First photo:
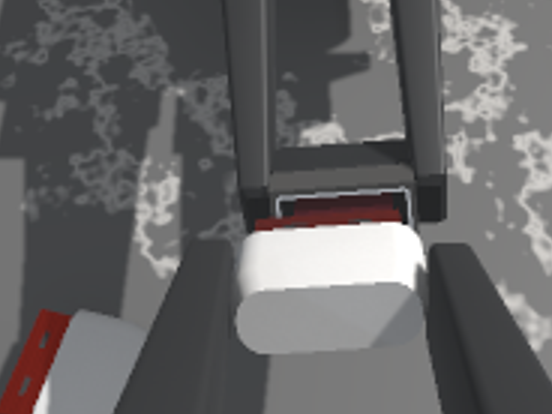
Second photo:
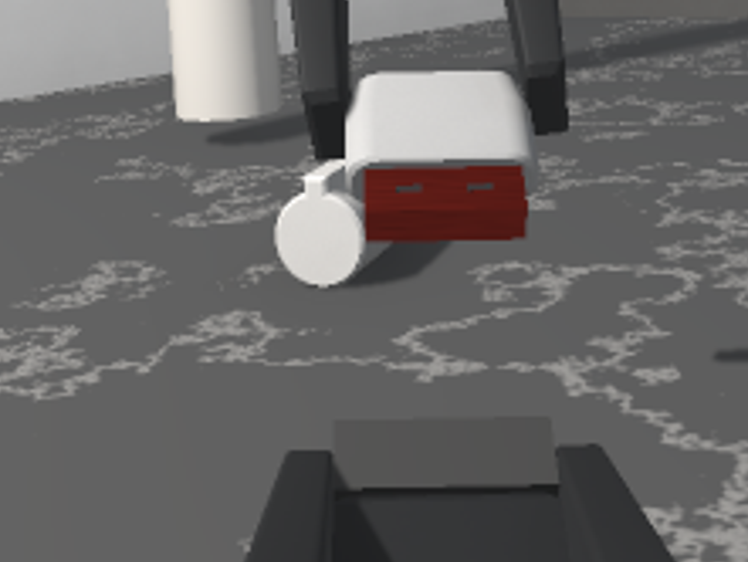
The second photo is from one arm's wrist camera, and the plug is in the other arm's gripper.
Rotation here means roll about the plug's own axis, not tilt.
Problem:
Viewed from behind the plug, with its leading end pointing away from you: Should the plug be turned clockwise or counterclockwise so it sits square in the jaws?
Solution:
Clockwise
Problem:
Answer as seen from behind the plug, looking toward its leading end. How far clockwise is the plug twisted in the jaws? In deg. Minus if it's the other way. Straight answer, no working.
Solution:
-6.1
